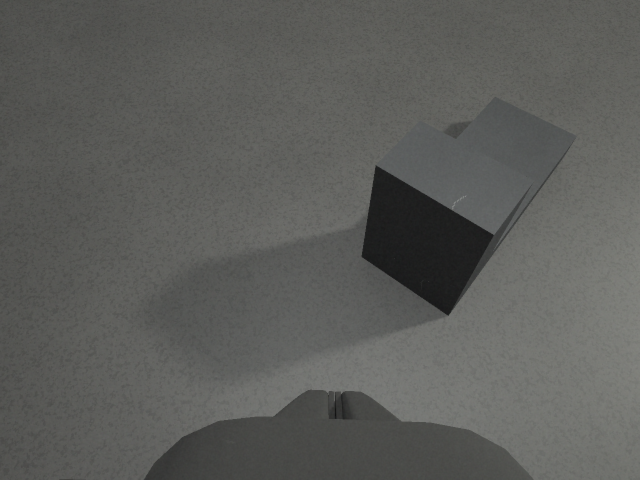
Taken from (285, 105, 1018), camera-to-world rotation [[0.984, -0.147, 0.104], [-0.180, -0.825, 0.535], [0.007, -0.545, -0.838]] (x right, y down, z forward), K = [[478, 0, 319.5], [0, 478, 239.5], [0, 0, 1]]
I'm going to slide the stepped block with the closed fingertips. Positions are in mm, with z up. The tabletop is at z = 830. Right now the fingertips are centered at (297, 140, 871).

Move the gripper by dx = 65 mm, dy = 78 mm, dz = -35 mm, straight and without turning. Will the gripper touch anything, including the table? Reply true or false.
true
